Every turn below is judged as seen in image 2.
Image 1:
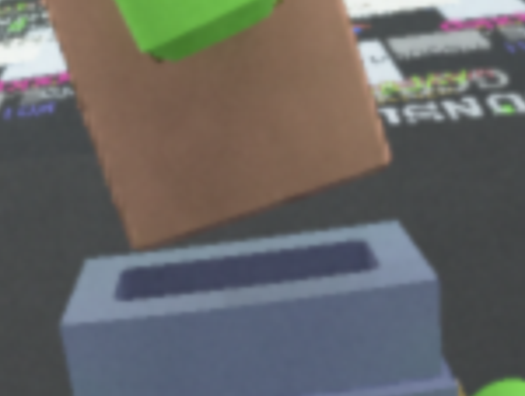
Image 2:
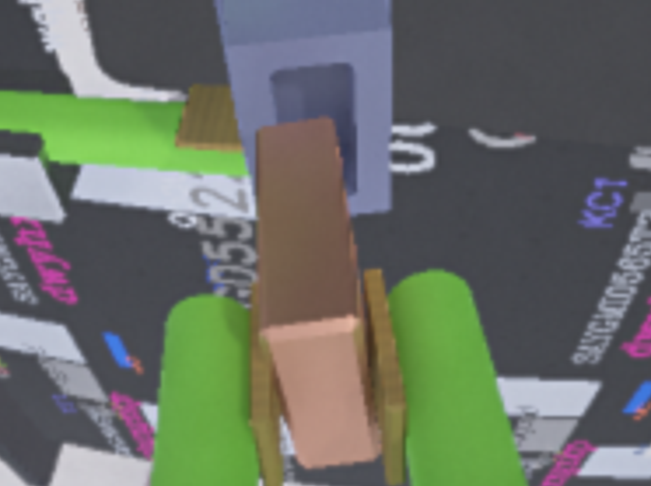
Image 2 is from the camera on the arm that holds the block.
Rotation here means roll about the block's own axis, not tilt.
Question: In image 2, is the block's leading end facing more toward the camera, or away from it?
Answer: Away

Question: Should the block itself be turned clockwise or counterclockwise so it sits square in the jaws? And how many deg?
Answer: 4° clockwise
